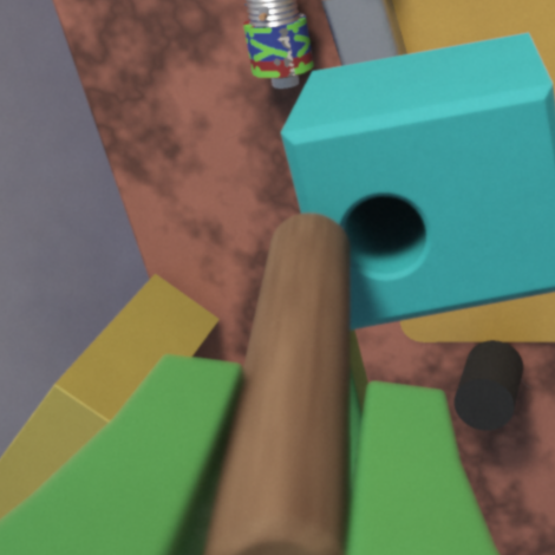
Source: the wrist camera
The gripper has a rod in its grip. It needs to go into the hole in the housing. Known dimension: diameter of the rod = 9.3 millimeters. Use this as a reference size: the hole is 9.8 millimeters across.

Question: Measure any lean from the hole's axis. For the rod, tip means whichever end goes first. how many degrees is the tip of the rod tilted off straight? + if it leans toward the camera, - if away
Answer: -3°
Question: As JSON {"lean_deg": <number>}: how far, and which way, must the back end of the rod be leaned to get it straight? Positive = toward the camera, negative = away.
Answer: {"lean_deg": -3}
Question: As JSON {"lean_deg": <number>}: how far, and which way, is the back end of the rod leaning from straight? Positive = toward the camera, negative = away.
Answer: {"lean_deg": 3}
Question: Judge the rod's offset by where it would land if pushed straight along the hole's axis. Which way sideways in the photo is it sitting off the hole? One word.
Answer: left
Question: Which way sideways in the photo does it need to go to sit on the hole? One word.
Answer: right
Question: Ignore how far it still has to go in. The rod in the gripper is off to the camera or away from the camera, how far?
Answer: Away from the camera, 3.1 mm.
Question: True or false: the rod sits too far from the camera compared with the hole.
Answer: True
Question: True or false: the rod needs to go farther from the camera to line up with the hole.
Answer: False
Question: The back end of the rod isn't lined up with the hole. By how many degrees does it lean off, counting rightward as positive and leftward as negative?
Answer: +3°
